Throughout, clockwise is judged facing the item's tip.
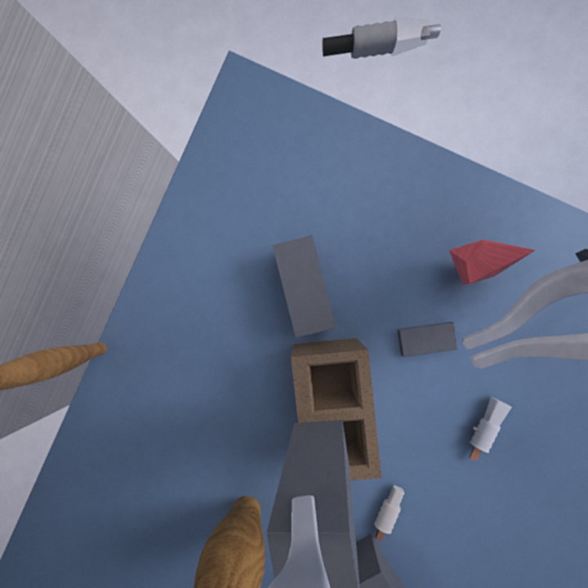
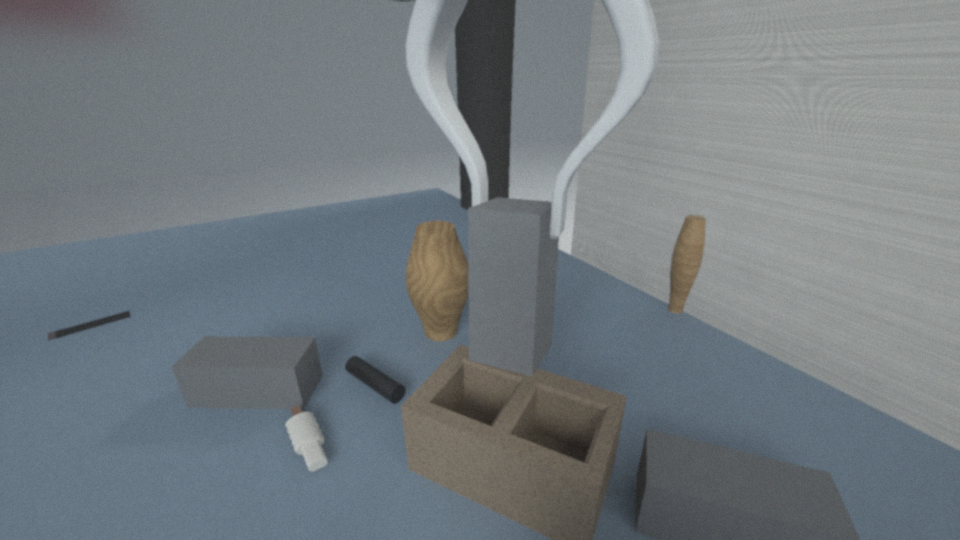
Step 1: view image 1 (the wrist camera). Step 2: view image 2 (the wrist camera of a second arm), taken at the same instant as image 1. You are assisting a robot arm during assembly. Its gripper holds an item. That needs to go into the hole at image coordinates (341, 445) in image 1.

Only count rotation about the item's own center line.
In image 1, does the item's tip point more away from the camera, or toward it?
away
